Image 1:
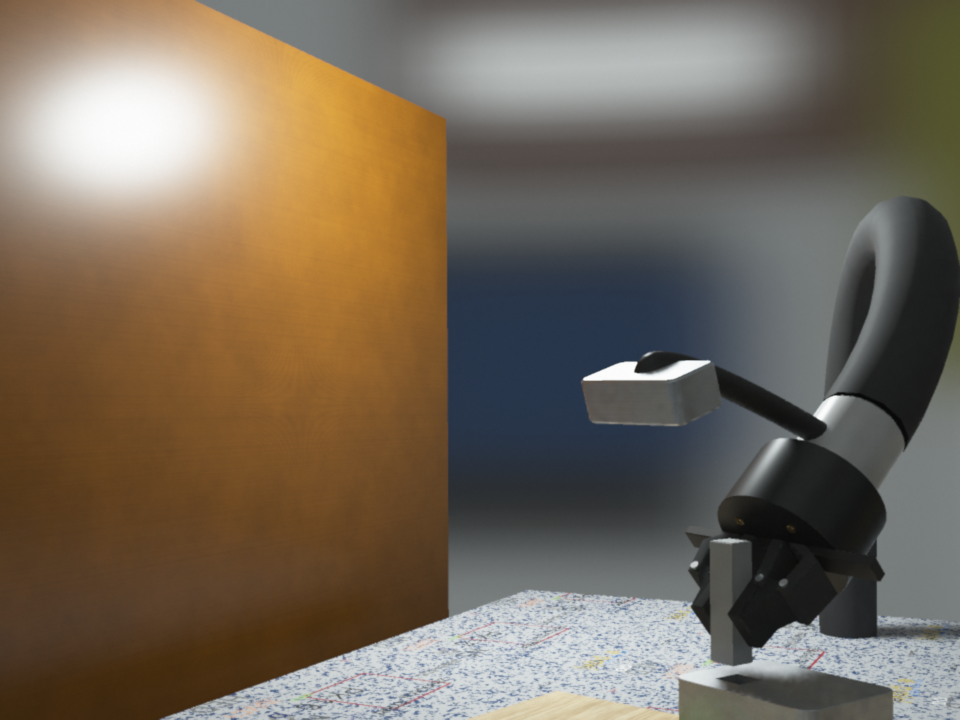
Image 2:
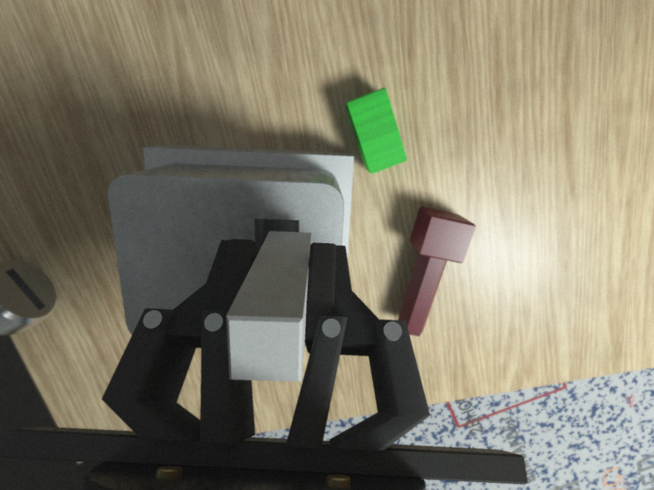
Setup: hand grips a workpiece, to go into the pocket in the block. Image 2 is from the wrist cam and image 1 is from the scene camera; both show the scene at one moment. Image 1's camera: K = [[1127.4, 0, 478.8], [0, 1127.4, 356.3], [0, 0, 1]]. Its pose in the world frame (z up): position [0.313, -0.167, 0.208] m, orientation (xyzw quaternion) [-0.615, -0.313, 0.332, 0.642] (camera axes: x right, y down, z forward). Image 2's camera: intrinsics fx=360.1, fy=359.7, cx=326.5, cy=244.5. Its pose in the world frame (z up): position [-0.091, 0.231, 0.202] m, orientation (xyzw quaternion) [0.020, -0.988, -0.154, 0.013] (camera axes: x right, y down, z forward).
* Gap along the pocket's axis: 0.7 cm
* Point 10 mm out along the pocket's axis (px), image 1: [738, 659]
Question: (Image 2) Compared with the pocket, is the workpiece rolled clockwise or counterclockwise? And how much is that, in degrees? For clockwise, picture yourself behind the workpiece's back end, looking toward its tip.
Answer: 0°
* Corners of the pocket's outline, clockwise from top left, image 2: [254, 218], [299, 220], [298, 261], [255, 260]
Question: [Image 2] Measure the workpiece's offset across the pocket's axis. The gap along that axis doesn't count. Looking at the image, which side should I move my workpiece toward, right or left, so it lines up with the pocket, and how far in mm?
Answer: Left, 6 mm
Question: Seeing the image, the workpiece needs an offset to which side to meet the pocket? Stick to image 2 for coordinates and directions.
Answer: The left
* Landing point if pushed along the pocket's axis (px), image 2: [291, 245]
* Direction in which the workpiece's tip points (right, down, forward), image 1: [0.00, 1.00, -0.04]
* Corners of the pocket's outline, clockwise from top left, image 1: [714, 678], [737, 673], [762, 679], [740, 684]
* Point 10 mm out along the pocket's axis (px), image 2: [273, 249]
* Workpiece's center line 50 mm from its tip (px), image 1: [730, 562]
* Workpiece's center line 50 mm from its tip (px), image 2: [272, 322]
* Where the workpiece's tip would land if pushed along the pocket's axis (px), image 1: [731, 676]
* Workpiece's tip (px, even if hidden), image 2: [290, 251]
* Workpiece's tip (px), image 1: [731, 662]
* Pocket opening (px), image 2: [276, 240]
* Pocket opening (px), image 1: [738, 679]
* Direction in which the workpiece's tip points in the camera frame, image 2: [-0.01, -0.31, 0.95]
